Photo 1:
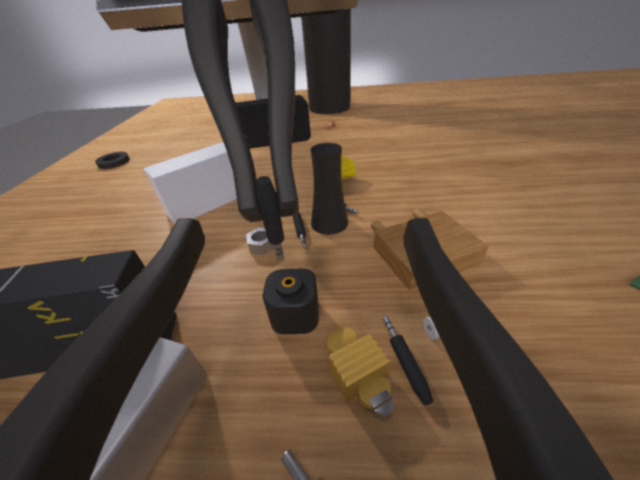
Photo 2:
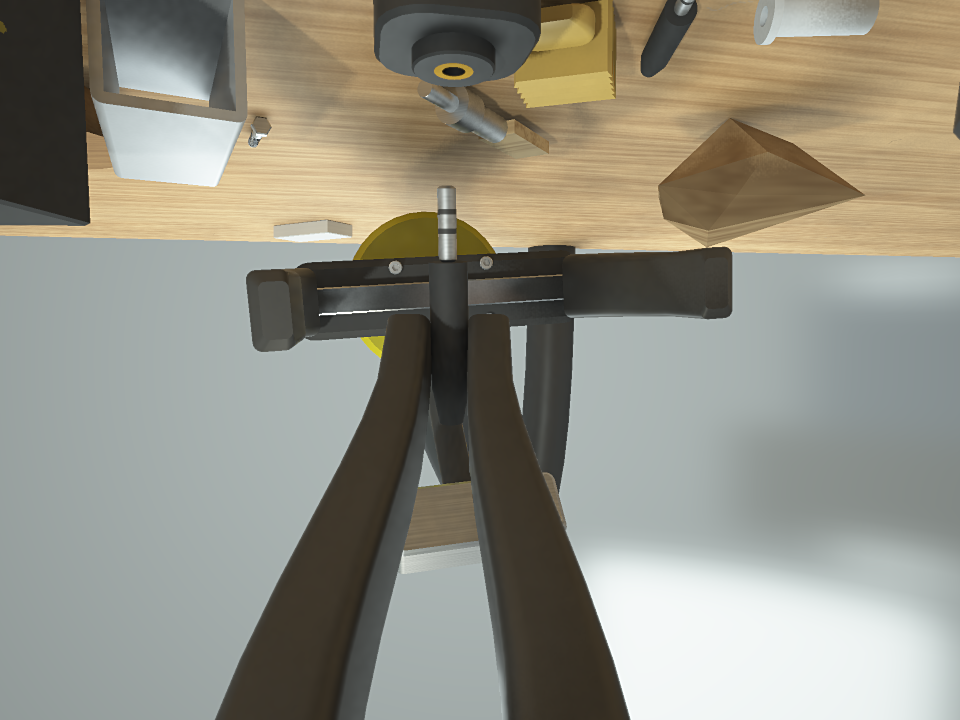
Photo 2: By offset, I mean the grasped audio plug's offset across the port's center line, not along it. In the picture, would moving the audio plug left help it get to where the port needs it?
No
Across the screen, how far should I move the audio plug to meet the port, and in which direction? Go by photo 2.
1.5 mm to the right
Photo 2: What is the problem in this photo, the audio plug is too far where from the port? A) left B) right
A
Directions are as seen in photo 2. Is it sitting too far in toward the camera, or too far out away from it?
Too far out away from it
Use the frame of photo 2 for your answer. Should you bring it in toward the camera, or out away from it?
In toward the camera
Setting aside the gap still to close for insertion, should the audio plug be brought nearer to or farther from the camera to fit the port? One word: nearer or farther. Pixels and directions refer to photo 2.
nearer
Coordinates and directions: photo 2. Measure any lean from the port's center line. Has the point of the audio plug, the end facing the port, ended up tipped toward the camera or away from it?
Toward the camera
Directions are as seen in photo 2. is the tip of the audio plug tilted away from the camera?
no
